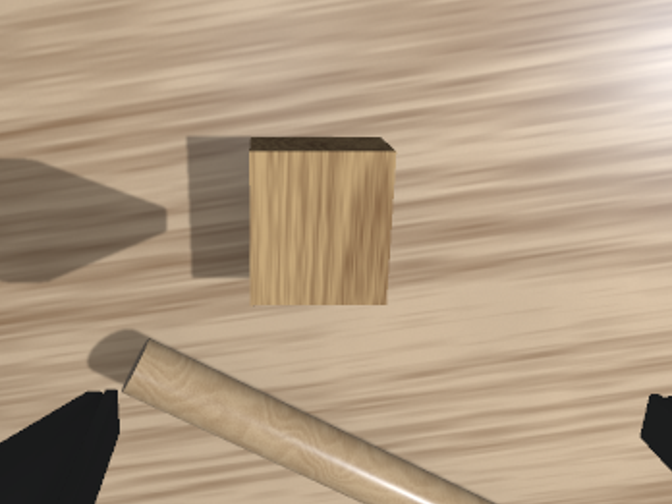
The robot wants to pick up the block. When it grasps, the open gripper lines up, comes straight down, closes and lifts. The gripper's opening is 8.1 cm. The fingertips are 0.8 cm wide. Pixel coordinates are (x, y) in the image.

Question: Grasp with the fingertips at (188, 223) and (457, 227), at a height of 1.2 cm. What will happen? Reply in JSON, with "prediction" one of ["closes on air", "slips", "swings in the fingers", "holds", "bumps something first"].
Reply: {"prediction": "holds"}
